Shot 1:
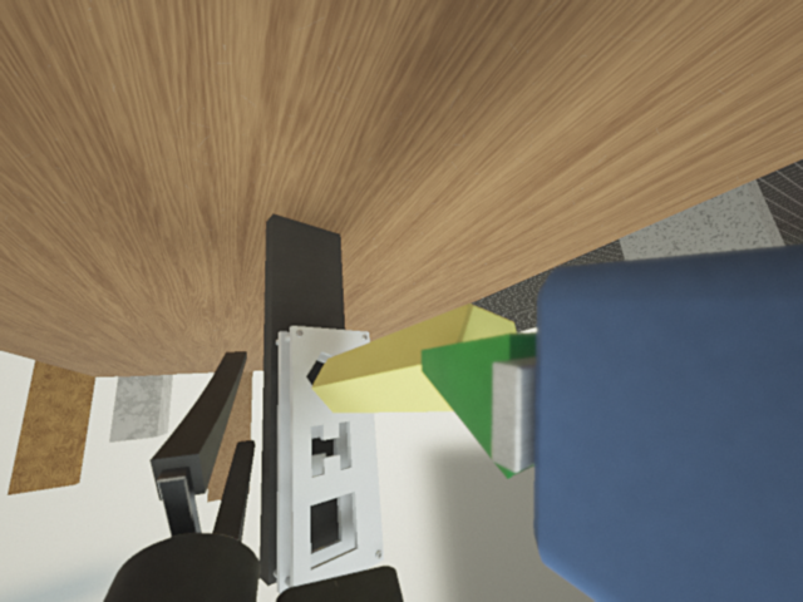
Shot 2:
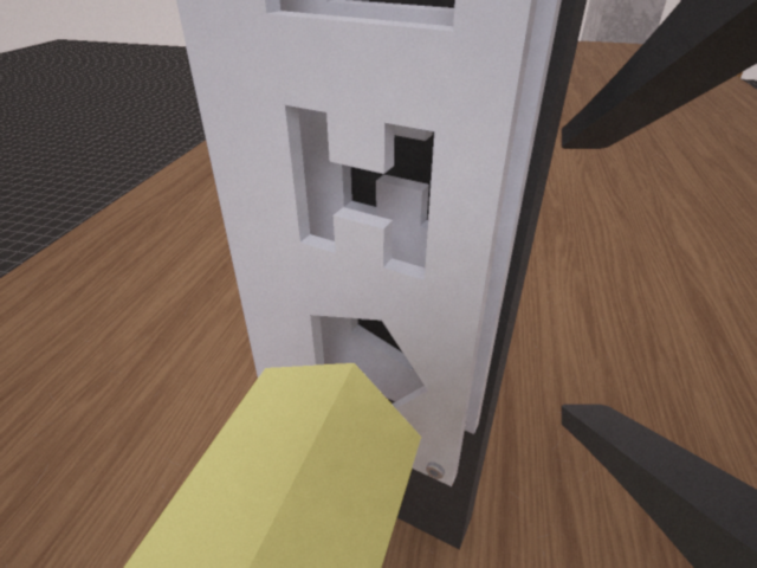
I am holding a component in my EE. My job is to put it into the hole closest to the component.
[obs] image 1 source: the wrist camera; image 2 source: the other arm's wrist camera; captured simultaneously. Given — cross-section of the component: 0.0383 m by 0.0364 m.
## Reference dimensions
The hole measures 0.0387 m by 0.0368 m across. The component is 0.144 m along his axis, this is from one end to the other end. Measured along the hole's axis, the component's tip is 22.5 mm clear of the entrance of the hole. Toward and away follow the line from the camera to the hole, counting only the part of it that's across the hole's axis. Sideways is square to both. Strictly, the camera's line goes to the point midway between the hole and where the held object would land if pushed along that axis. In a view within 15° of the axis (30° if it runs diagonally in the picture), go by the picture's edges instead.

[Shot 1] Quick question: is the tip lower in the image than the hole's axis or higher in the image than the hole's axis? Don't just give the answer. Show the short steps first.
Tip at x=337, y=384, hole at x=329, y=376
Gap along the axis ≈ 22.5 mm
Pushed straight in, it lands at x=322, y=386
Its miss has a component of 9.4 px down in the image
Scale that way ≈ 1.3 px/mm
Offset = 9.4 / 1.3 = 7.2 mm
Final answer: Lower

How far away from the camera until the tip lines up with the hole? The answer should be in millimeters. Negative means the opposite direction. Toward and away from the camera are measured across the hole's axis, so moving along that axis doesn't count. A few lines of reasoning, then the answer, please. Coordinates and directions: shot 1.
Shot 1: tip at x=337, y=384, hole at x=329, y=376
Shot 2: tip at x=339, y=413, hole at x=361, y=364
Let g be the gap along the axis, d the offset away from shot 1's camera, and s the offset downward in shot 1
s ≈ 7.2 mm
In shot 1 it looks 4.9 mm out along the axis: 0.52 g + 0.86 d - 0.02 s = 4.9
In shot 2 it looks 12.1 mm out along the axis: 0.81 g + 0.32 d - 0.5 s = 12.1
Solving: g = 22.4 mm, d = -7.7 mm
Final answer: 7.7

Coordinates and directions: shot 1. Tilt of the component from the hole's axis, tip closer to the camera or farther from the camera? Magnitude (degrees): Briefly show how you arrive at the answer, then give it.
If it were straight, the component would be seen about 32° from end-on
It's seen about 23° from end-on
Its back end leans 32 - 23 = 9° closer to the camera, so its tip points farther from the camera
Final answer: Farther, 9°

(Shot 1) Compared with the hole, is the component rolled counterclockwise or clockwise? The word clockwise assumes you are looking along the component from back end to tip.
Counterclockwise
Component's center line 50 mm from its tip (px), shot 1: x=370, y=377
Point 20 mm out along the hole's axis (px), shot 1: x=343, y=373
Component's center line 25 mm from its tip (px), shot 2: x=289, y=513
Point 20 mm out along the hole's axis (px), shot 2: x=323, y=416
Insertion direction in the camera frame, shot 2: [0.46, -0.52, 0.72]
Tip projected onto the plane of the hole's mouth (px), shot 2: x=383, y=352
